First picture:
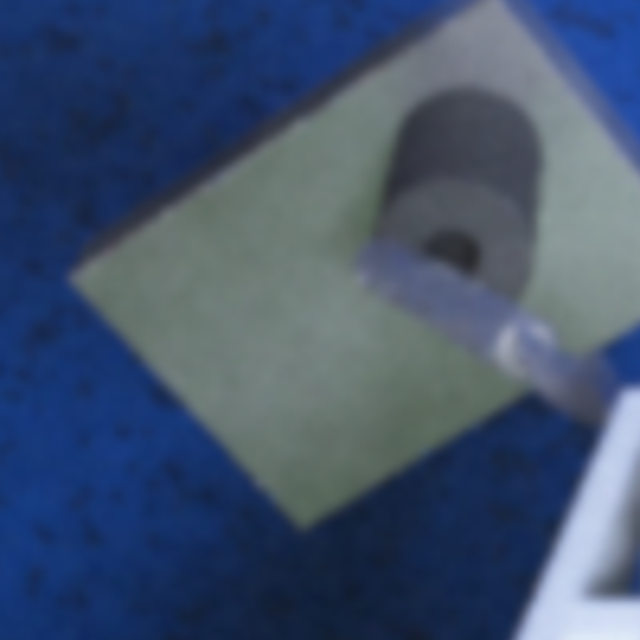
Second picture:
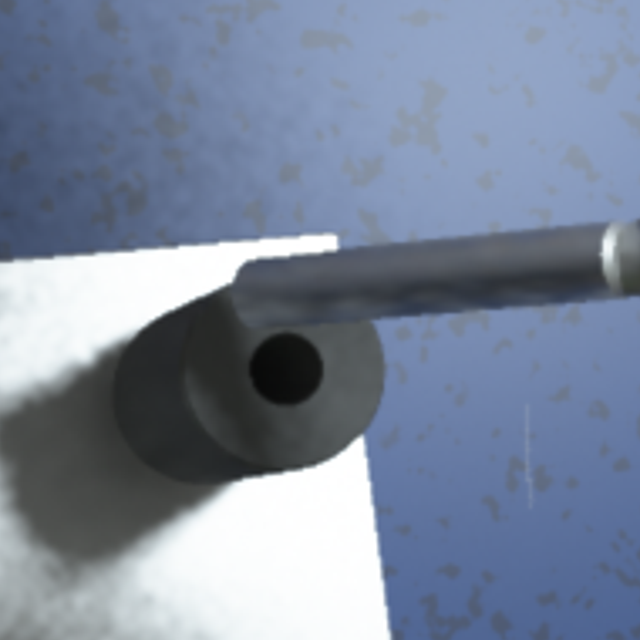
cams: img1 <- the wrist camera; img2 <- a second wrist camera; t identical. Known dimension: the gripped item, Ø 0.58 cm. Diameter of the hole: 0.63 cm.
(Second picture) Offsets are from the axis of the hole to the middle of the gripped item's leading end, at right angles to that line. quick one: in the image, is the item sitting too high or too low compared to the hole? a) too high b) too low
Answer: a
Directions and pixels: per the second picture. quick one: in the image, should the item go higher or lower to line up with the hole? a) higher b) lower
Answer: b
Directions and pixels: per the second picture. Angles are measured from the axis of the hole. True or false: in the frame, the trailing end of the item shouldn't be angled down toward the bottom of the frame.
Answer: True
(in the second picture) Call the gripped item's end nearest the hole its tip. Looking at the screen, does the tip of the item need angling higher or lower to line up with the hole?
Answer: Lower
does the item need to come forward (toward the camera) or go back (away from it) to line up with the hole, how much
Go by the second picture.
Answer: back, 2 mm
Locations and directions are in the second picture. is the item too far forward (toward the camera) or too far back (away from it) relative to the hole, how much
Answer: too far forward, 2 mm
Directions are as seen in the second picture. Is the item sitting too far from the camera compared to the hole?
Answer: No
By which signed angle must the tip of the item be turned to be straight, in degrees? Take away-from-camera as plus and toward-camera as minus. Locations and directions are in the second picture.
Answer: +30.2°
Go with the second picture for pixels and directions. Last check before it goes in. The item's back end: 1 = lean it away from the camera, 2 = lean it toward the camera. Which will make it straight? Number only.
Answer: 2
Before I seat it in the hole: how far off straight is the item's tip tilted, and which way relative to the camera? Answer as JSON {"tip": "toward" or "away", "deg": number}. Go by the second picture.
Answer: {"tip": "toward", "deg": 30.2}
